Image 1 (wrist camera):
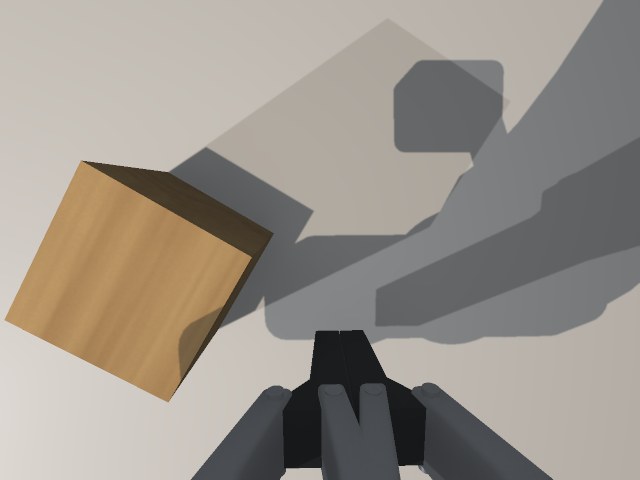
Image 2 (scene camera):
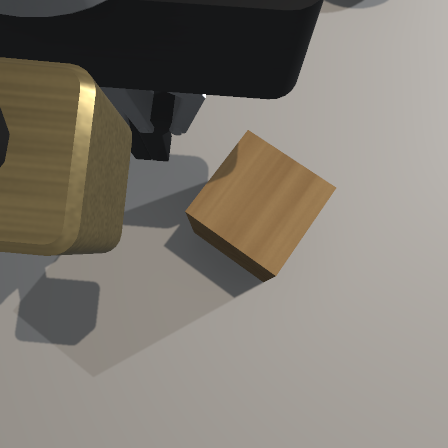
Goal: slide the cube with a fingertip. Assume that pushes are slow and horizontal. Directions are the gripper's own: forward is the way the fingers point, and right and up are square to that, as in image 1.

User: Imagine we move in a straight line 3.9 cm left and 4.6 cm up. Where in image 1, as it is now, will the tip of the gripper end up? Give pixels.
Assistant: (235, 235)

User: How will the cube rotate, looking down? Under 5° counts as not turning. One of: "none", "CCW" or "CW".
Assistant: CCW

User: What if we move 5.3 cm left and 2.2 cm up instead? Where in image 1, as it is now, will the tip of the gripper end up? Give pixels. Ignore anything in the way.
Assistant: (202, 299)

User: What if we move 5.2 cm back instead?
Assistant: (357, 458)
